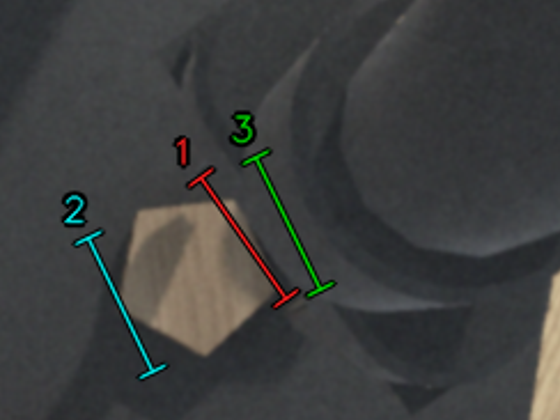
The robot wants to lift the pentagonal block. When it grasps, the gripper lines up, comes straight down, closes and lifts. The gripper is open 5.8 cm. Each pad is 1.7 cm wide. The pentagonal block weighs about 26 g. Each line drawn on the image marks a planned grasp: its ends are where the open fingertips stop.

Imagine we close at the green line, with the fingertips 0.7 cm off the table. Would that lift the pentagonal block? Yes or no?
No
